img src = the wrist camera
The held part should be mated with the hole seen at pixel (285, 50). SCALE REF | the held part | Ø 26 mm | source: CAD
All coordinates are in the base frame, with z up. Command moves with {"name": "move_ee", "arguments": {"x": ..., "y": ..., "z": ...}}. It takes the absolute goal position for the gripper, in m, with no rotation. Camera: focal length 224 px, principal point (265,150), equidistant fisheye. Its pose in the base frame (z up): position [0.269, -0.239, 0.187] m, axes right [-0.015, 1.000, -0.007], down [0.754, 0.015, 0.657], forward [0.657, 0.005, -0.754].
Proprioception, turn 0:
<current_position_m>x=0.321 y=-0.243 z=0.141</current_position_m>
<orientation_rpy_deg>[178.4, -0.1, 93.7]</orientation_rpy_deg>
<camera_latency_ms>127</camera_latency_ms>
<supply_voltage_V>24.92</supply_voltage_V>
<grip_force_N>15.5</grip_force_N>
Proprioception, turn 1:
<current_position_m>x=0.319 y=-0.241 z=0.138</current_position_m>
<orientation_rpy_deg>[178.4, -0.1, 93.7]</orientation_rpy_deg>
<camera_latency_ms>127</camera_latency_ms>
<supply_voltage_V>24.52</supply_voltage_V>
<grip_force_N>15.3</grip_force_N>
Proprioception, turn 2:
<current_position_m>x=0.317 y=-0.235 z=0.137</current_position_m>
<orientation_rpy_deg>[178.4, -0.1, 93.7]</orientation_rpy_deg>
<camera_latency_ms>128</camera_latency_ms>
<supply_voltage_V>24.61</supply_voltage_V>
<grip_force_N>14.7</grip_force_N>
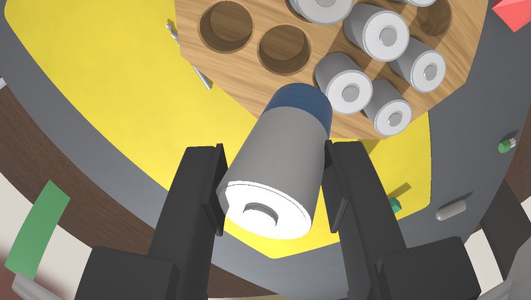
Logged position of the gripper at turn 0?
x=0.321 y=-0.243 z=0.141
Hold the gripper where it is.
{"name": "move_ee", "arguments": {"x": 0.317, "y": -0.235, "z": 0.137}}
